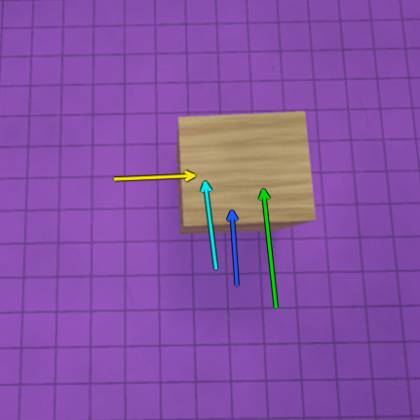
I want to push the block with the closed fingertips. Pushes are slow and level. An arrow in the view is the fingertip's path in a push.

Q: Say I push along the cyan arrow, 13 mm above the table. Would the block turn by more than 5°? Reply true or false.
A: true
